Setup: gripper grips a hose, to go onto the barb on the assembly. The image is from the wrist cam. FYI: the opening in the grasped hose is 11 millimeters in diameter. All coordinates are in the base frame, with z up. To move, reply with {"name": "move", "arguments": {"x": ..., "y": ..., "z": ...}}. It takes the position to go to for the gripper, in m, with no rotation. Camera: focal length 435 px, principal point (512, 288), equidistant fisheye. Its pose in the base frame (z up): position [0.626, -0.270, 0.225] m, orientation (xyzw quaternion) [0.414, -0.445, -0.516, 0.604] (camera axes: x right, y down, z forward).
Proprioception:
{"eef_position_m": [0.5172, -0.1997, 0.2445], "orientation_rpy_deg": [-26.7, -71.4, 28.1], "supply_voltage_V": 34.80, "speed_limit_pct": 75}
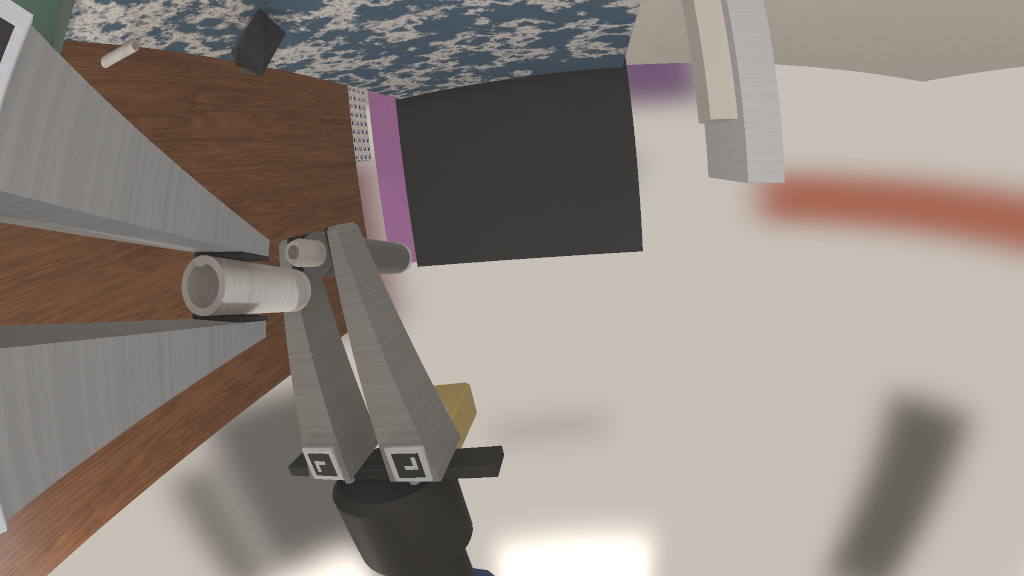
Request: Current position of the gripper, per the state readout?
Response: [0.5172, -0.1997, 0.2445]
